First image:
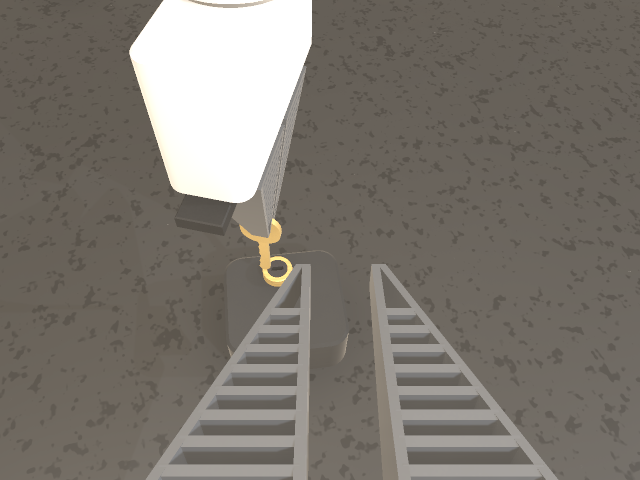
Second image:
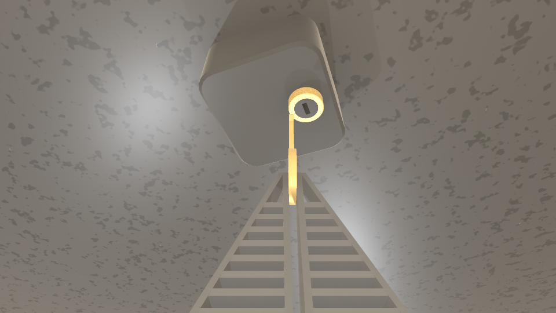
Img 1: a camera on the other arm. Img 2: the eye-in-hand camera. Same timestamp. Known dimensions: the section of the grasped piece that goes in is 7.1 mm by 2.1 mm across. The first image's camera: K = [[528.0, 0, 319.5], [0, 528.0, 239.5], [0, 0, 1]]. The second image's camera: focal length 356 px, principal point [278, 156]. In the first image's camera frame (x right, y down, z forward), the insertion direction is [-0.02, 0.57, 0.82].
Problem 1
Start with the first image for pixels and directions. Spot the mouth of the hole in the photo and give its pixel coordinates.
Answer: [277, 268]

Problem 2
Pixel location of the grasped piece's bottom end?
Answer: [265, 267]

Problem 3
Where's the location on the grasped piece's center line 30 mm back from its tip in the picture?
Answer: [262, 240]

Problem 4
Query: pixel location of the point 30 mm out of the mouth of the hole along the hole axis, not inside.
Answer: [275, 241]

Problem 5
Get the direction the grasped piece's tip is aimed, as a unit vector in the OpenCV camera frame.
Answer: [-0.03, 0.55, 0.83]

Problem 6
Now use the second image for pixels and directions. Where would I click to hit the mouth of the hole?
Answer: [306, 108]

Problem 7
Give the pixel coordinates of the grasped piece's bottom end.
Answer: [291, 115]

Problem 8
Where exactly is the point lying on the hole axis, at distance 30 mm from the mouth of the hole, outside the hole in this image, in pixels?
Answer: [309, 146]

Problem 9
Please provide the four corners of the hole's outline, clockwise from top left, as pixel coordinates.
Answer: [301, 104], [306, 102], [310, 113], [306, 114]

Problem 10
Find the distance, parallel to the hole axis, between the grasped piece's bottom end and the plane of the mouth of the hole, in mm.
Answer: 13 mm

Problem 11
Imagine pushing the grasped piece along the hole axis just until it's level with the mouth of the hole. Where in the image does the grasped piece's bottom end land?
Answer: [290, 101]

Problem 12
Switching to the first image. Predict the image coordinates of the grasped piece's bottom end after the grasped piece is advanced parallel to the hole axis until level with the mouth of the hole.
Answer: [266, 278]

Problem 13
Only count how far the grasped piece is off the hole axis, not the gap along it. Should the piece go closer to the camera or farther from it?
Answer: Farther

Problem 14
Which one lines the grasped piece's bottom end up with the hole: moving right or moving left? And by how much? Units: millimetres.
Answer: Right, 7 mm

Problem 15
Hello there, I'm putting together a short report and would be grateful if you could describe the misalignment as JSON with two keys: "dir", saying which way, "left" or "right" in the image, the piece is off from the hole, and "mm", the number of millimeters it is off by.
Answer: {"dir": "left", "mm": 7}

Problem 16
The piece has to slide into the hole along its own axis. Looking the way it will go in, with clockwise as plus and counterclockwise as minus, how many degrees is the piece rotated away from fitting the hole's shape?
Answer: +20°

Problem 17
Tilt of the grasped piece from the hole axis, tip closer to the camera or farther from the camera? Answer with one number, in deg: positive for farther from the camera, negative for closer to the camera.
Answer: 1

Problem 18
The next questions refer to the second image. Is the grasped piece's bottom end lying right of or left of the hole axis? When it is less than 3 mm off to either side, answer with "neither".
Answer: Left
